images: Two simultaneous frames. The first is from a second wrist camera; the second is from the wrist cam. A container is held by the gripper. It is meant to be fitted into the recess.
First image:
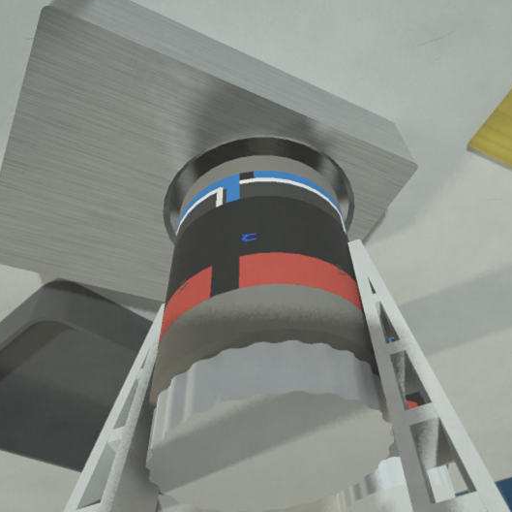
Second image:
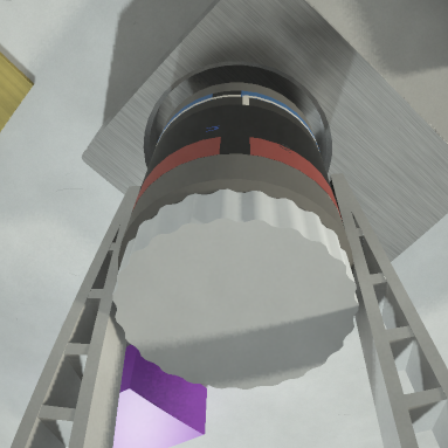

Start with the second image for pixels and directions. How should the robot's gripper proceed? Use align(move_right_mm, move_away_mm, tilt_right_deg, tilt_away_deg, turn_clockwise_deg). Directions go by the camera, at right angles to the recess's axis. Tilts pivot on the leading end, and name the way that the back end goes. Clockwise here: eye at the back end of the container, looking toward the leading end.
align(0.0, -0.4, 0, 0, 0)
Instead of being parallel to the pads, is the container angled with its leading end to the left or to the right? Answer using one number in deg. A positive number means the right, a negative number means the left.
0
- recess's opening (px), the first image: x=261, y=216
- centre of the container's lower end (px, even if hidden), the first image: x=261, y=218
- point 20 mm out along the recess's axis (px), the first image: x=263, y=252
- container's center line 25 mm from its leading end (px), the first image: x=264, y=265
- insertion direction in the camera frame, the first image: [-0.14, -0.56, 0.81]
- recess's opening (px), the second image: x=237, y=153
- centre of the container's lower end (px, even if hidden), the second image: x=237, y=156
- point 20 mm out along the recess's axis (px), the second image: x=236, y=177
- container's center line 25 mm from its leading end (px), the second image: x=236, y=188
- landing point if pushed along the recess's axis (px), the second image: x=237, y=154
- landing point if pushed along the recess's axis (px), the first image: x=261, y=215
